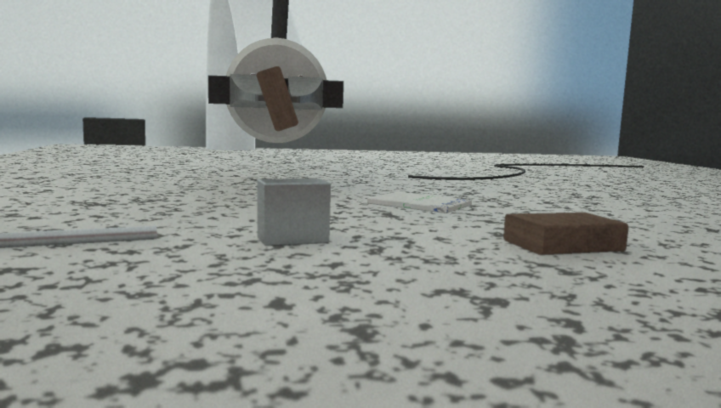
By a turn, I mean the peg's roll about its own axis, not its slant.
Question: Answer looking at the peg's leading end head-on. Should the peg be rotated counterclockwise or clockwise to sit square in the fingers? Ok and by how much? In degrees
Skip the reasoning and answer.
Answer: 19° clockwise
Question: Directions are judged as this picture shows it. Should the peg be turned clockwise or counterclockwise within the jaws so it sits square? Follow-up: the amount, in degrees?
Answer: 19° clockwise
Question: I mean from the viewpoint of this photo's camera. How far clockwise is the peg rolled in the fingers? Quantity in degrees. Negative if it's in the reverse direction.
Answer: -19
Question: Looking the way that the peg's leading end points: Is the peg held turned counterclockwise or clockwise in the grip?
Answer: clockwise
